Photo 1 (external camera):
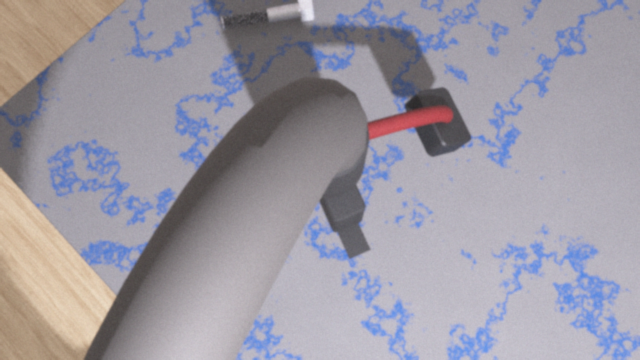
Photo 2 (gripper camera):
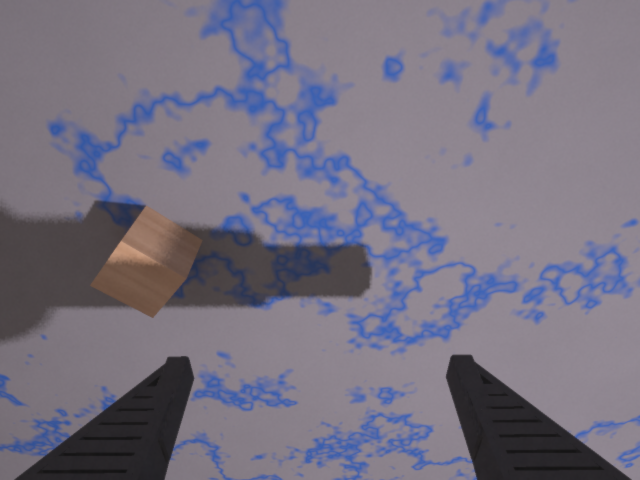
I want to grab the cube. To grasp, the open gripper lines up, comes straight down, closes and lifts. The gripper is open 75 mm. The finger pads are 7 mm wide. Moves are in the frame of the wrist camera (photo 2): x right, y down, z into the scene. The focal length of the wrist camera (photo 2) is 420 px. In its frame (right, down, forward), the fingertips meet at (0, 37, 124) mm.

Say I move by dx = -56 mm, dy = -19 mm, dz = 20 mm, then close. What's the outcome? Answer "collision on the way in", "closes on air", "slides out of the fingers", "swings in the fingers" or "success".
slides out of the fingers

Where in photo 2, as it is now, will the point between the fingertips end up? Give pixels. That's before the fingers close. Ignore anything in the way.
(157, 292)
